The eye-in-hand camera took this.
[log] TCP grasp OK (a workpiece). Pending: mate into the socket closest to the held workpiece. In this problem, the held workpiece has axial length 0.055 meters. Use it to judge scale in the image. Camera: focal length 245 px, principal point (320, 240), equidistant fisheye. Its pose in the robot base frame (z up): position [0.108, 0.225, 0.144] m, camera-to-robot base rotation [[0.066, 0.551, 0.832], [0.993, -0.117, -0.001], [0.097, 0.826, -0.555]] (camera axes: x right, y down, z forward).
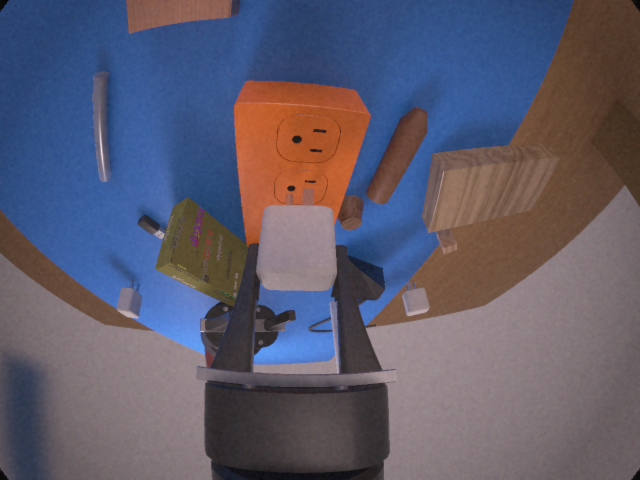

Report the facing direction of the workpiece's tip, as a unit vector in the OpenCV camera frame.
[-0.02, -0.86, 0.51]

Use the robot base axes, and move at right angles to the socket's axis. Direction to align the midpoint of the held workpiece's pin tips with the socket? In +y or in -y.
+y

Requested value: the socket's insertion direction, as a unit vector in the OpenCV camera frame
[-0.10, -0.83, 0.55]

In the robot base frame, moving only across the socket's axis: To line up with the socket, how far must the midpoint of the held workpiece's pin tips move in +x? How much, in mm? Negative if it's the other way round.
1.4

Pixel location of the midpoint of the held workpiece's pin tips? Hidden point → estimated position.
(299, 195)

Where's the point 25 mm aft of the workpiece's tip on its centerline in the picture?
(298, 230)

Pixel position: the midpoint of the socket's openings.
(300, 188)

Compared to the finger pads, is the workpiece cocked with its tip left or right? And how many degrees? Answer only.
0°

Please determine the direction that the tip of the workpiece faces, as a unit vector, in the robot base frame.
[-0.05, 0.08, -1.00]

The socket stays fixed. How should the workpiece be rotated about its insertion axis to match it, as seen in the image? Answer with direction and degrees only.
clockwise 6 degrees

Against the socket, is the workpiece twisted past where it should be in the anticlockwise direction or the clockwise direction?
anticlockwise

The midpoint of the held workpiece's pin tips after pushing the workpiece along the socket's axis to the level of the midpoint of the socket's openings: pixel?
(298, 187)

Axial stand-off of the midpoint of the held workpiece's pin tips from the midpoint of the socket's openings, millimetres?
7.4 mm

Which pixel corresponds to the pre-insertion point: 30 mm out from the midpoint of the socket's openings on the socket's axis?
(303, 227)

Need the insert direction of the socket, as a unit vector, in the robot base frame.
[0.00, 0.00, -1.00]

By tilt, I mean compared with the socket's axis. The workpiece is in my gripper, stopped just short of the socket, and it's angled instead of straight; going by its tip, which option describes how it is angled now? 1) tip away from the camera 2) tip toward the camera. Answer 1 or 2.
2

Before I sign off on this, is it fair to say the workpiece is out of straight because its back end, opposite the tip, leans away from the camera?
Yes

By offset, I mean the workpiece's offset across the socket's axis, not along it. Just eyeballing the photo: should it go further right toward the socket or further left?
It should go further right.

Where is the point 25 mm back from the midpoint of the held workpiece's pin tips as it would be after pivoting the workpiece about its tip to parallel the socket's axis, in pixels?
(301, 229)

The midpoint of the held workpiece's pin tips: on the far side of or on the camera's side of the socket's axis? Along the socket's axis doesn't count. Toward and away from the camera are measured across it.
camera's side

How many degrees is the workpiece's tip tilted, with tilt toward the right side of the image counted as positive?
4°

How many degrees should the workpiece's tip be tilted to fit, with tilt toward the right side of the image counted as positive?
-4°
